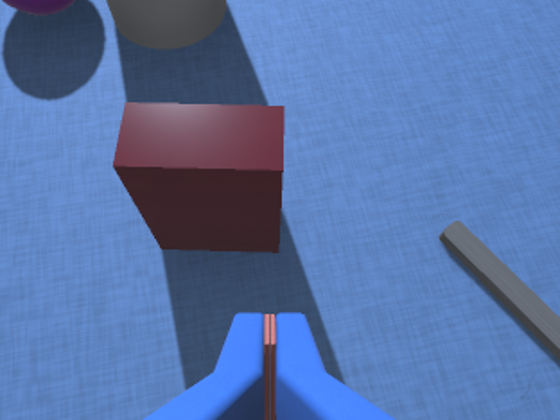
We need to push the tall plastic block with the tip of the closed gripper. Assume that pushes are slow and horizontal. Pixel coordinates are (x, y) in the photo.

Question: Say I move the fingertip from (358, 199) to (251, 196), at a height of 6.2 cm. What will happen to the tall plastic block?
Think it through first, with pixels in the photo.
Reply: In the photo, it goes mostly left.
The center of mass is at (213, 188). Projected to the push's height, it's at (209, 169).
The push's line passes below the center of mass.
Pushing left, below the center of mass, turns it clockwise.
Answer: It slides, and turns clockwise by about 15° (seen from above).
